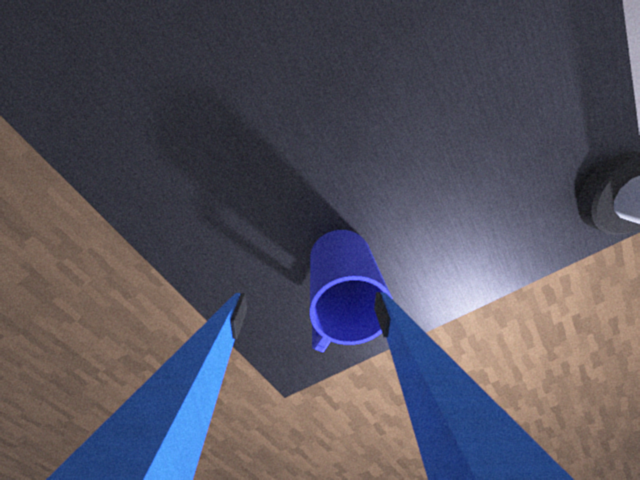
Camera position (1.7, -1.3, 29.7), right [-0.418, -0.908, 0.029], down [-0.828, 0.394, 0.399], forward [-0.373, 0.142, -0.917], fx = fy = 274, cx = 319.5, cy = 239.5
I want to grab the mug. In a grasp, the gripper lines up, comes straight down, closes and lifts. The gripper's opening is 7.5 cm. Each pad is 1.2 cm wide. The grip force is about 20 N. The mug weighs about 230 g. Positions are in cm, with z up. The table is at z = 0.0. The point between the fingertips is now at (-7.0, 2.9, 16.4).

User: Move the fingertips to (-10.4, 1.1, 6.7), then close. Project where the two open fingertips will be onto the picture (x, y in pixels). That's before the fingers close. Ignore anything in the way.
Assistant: (304, 259) and (383, 259)

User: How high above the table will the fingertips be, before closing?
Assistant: 6.7 cm

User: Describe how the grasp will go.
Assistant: It slips out as the fingers close.

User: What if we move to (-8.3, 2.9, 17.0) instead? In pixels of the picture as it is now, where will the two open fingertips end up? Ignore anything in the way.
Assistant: (255, 323) and (384, 322)

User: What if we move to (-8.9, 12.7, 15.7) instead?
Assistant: (137, 367) and (248, 366)
